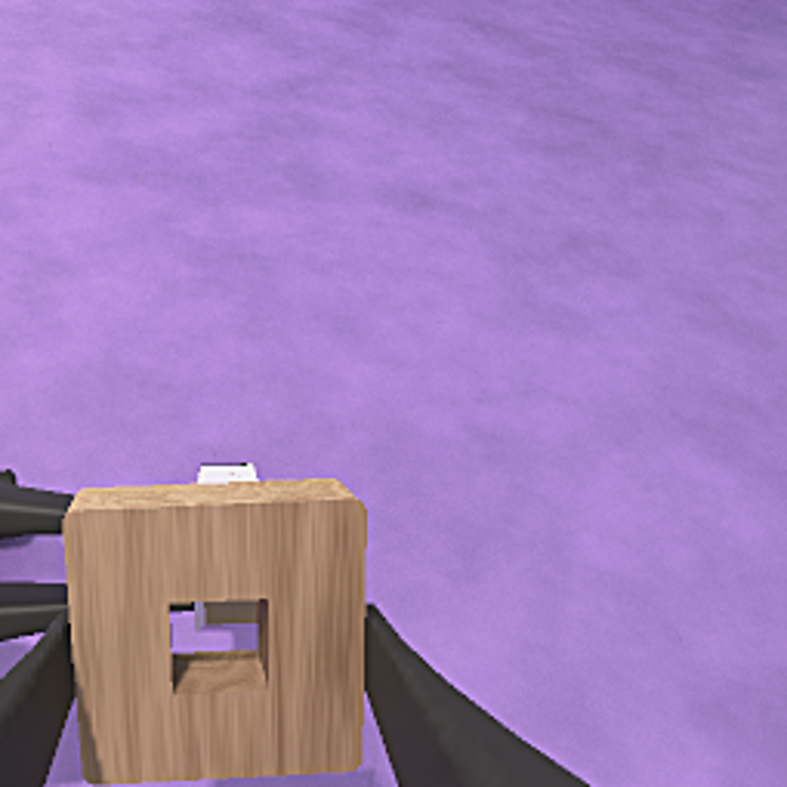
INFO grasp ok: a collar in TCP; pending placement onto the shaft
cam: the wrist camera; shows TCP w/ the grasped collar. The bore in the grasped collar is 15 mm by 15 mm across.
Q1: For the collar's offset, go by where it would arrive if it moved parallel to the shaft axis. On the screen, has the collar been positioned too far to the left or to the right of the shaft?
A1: It has been positioned too far to the left.

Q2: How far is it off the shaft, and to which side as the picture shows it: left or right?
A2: 3.3 mm to the left

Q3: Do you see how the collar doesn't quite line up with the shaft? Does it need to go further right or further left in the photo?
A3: It needs to go further right.

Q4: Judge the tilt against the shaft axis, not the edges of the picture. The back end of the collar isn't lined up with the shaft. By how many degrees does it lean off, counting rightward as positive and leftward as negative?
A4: +4°
